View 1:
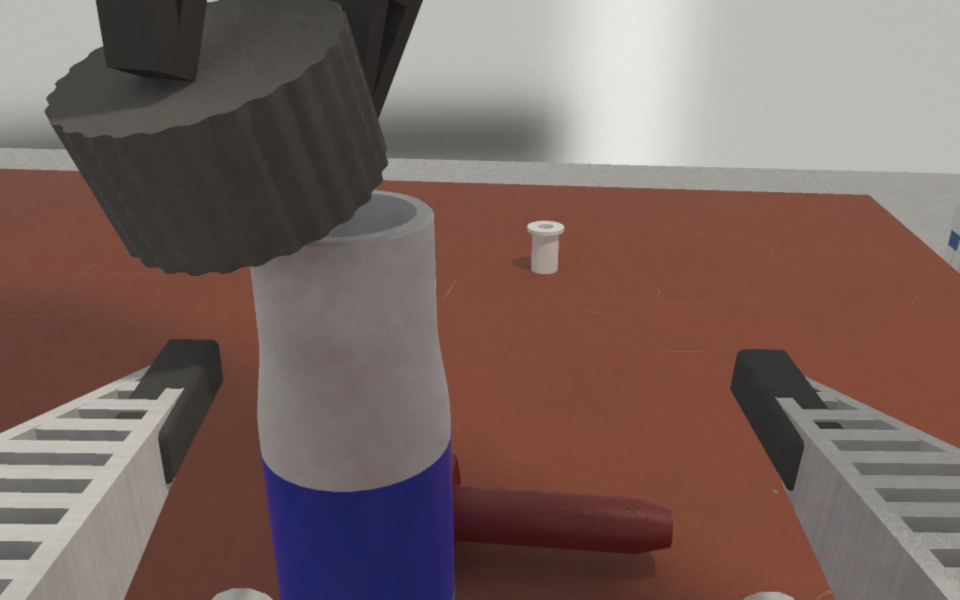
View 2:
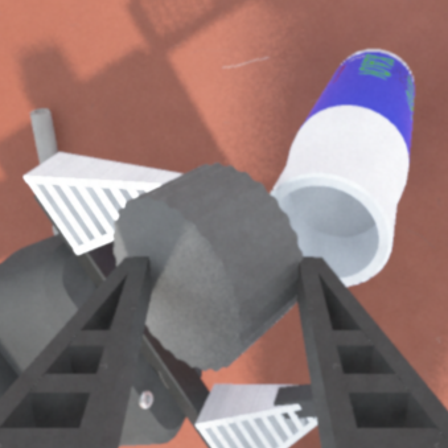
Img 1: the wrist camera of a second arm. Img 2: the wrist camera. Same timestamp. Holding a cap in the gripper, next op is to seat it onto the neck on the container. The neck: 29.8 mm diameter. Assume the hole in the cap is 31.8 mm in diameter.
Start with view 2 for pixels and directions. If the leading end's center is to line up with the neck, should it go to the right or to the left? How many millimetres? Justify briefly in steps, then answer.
Leading end at [234, 241], neck at [323, 233]
Gap along the axis ≈ 8.7 mm
Pushed straight on, it lands at [247, 221]
Its miss has a component of 74.3 px to the left
Scale that way ≈ 4.35 px/mm
Offset = 74.3 / 4.35 = 17.1 mm
Answer: 17.1 mm right

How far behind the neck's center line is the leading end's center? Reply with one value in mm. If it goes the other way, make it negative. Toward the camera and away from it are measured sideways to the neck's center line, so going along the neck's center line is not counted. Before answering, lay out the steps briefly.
View 2: leading end at [234, 241], neck at [323, 233]
View 1: leading end at [256, 186], neck at [340, 213]
Let g be the gap along the axis, d the offset away from view 2's camera, and s the offset to the right in view 2
s ≈ -17.1 mm
In view 2 it looks 8.5 mm out along the axis: 0.56 g + 0.82 d + 0.11 s = 8.5
In view 1 it looks 4.2 mm out along the axis: 0.96 g - 0.24 d + 0.15 s = 4.2
Solving: g = 8.7 mm, d = 6.7 mm
Answer: +6.7

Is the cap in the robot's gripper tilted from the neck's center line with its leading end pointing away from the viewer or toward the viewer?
Toward

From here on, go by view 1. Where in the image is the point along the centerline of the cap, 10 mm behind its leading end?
[228, 122]

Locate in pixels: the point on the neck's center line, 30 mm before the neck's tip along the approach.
[326, 14]

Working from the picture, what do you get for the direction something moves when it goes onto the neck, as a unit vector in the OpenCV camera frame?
[0.00, 0.92, 0.39]

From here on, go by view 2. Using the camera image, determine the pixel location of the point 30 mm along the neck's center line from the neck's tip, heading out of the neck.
[292, 325]

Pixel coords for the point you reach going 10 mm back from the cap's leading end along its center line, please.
[203, 262]

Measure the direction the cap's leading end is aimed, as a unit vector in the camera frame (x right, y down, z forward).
[0.66, -0.28, 0.70]

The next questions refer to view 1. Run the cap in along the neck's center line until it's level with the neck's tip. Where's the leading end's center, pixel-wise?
[263, 246]
